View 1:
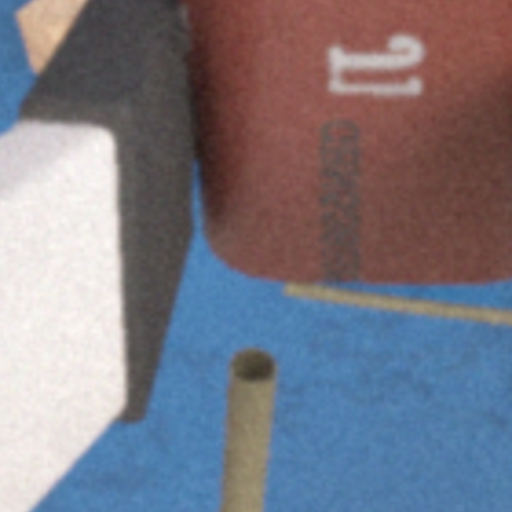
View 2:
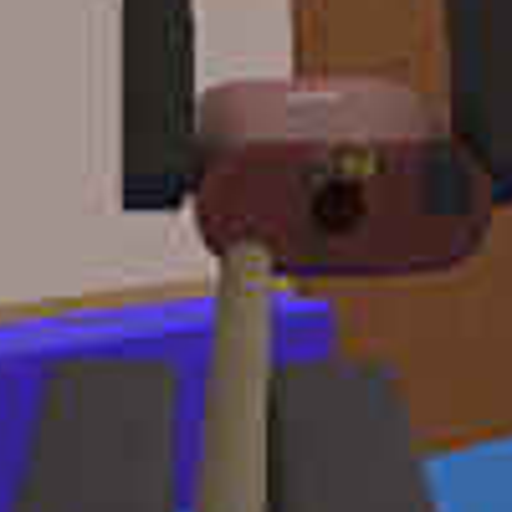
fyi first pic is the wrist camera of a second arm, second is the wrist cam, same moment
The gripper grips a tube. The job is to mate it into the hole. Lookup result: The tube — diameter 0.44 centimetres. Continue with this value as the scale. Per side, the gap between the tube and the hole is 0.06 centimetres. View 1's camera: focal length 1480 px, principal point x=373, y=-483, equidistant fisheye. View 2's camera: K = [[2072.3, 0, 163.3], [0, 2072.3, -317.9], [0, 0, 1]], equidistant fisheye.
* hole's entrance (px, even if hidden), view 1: x=370, y=233
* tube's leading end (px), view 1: x=253, y=366
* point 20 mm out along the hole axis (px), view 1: x=368, y=368
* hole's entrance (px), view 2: x=338, y=207
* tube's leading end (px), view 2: x=246, y=266
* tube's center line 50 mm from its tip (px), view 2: x=234, y=464
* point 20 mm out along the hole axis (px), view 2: x=365, y=259
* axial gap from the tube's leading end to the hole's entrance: 21 mm
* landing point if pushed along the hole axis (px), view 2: x=230, y=212
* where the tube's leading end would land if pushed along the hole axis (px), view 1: x=242, y=227

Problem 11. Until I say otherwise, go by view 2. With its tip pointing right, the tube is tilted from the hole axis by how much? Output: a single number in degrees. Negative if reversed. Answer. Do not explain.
5.1

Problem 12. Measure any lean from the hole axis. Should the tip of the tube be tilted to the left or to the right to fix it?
The tip should be tilted to the left.

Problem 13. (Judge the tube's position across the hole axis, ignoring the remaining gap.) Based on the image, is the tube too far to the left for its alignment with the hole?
Yes

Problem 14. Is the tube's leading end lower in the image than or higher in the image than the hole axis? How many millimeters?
0 mm

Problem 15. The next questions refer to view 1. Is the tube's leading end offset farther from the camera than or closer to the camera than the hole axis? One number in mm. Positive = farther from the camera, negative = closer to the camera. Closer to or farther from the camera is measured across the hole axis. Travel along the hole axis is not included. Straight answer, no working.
1

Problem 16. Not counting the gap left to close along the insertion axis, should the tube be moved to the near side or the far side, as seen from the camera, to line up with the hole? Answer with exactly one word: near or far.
near
